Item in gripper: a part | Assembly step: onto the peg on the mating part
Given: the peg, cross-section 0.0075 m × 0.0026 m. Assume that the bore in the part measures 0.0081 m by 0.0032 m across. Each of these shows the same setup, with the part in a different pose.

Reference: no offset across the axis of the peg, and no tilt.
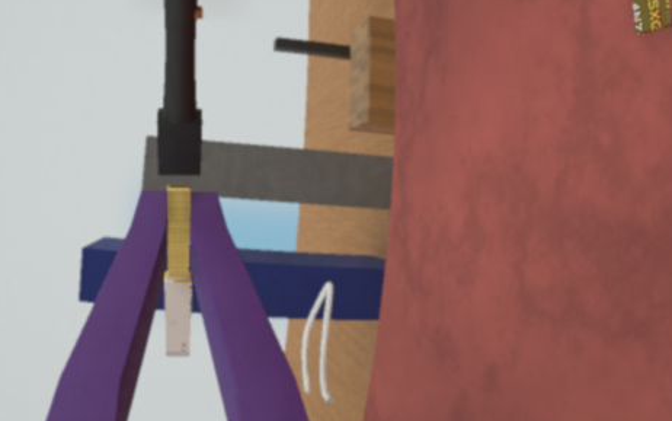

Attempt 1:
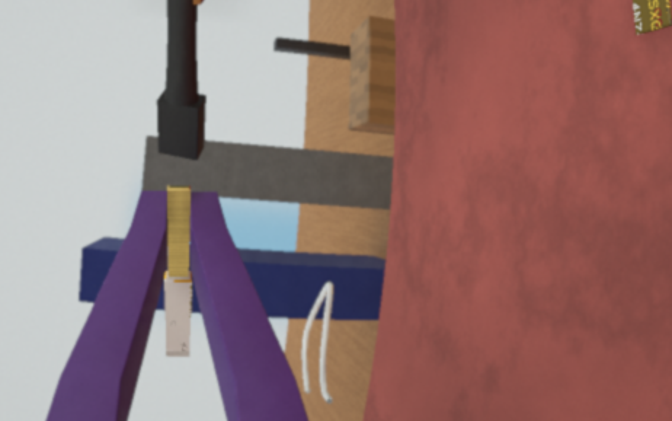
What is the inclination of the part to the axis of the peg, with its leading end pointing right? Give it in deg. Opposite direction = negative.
0
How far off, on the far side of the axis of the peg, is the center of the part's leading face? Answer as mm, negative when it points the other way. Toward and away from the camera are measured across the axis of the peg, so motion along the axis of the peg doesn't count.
5

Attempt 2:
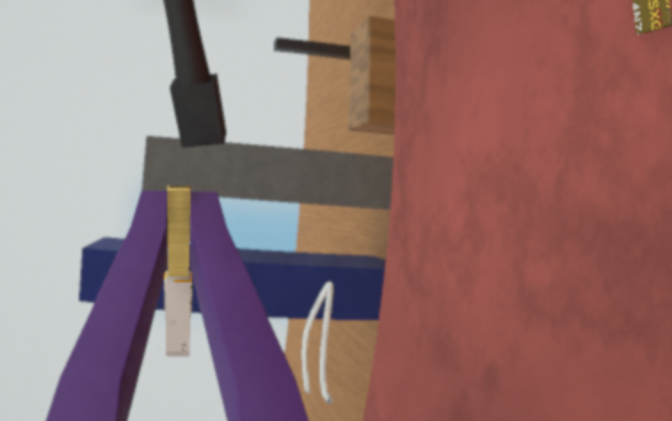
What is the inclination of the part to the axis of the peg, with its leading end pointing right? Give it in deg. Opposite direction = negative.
11
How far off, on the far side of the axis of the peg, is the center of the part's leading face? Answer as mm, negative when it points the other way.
0

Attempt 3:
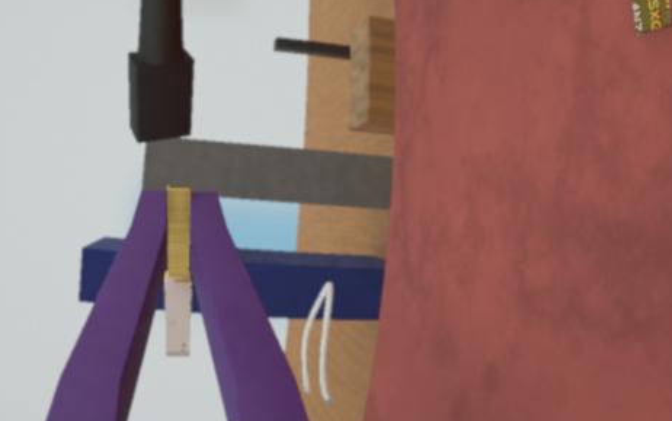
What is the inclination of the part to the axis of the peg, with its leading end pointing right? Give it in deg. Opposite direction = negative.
-1
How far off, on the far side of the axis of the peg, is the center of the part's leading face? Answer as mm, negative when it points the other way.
-26

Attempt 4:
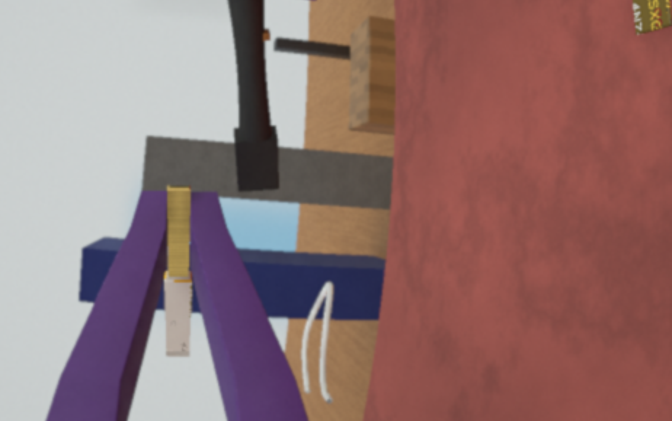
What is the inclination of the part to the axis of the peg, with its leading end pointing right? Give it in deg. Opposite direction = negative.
8
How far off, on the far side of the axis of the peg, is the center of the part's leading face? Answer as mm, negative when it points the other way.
3

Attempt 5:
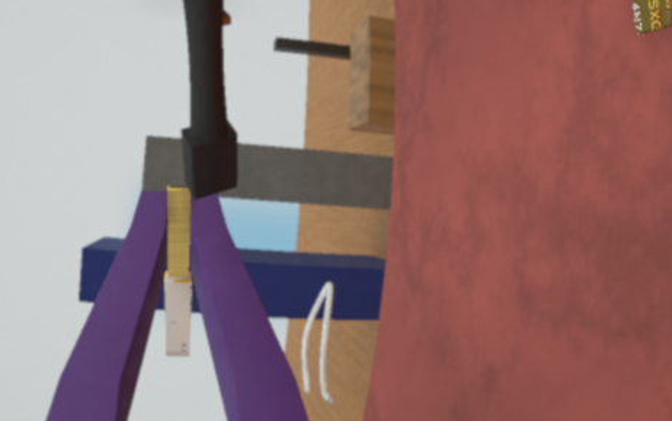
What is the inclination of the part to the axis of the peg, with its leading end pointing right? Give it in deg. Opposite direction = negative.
4
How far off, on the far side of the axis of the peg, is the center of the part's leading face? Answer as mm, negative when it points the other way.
-14

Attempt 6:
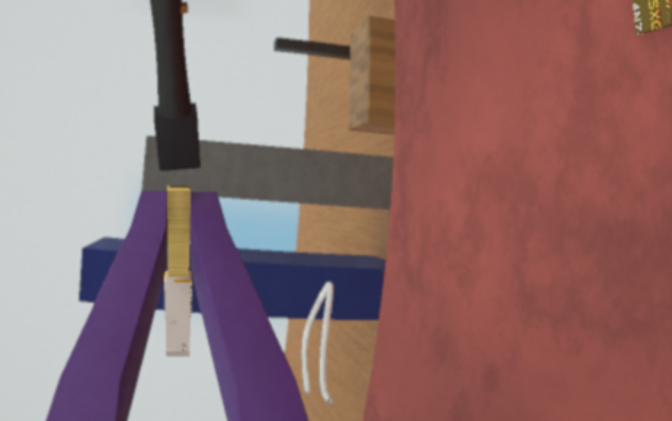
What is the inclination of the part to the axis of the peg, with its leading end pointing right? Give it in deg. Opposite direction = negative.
4
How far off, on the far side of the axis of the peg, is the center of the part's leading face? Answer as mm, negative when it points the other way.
3

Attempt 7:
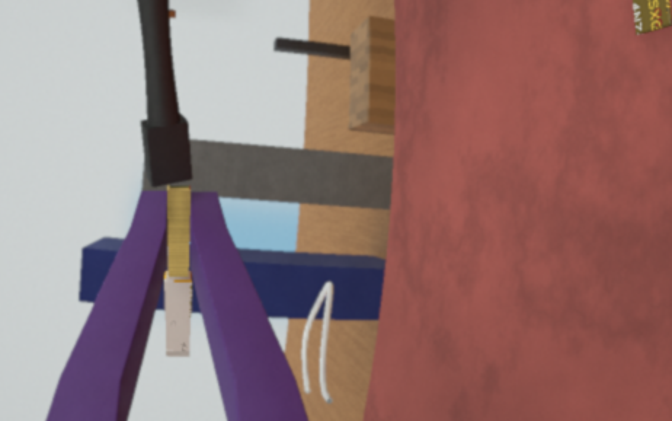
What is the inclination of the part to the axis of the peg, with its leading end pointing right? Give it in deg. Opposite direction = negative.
5
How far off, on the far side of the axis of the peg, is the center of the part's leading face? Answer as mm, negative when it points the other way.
-2
